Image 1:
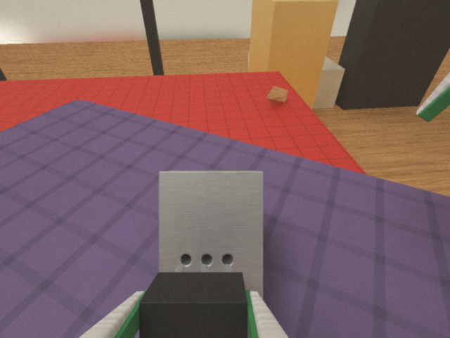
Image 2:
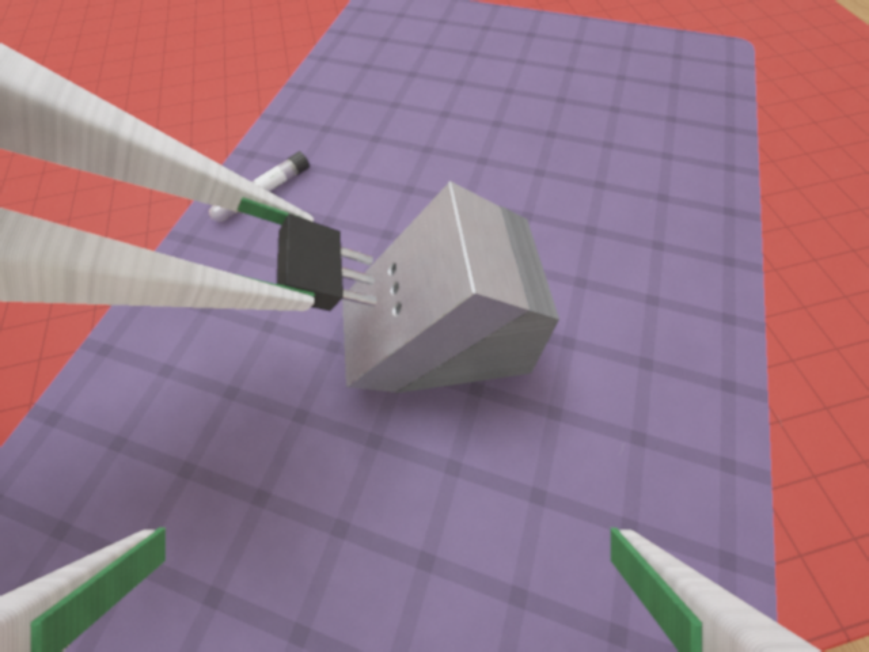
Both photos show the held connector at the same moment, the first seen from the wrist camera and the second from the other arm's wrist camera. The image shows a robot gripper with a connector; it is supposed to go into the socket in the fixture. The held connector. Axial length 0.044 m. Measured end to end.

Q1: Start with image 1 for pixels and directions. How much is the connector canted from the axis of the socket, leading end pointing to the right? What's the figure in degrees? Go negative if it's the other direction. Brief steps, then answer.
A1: Leading end at (204, 268)
30 mm back along its center line: (197, 299)
If it were straight, that would be at (197, 299)
The difference has a component of 0.0 px to the right
At about 2.52 px/mm, that's 0.0 / 2.52 = 0.0 mm
Its back end leans asin(0.0 / 30) = 0° that way
Answer: 0
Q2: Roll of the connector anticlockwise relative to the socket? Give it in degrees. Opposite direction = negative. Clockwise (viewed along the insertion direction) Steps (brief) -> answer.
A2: Across its leading end, its midline runs from (176, 268) to (231, 268)
Matched to the socket, that would run from (176, 268) to (231, 268)
So it's rolled about 0°
Answer: 0
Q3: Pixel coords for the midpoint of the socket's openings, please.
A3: (206, 260)
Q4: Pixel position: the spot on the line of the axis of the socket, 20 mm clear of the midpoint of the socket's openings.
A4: (203, 275)
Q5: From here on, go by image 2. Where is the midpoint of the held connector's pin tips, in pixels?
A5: (372, 280)
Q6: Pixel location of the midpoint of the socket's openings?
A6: (394, 288)
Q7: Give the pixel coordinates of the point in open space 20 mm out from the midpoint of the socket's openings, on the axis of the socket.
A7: (359, 278)
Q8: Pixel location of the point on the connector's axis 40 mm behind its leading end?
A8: (290, 257)
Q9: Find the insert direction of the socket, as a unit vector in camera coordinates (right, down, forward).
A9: [0.78, 0.18, 0.59]
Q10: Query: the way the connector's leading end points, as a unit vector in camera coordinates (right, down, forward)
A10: [0.78, 0.18, 0.59]
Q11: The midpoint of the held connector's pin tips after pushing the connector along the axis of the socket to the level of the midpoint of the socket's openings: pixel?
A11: (395, 287)
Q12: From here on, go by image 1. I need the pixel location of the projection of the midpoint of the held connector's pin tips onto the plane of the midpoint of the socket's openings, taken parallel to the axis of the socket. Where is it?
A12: (206, 259)
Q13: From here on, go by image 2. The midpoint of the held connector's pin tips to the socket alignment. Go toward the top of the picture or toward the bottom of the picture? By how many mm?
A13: Down, 0.6 mm
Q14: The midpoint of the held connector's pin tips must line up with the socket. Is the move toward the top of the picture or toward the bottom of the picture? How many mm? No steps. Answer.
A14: Down, 0.6 mm
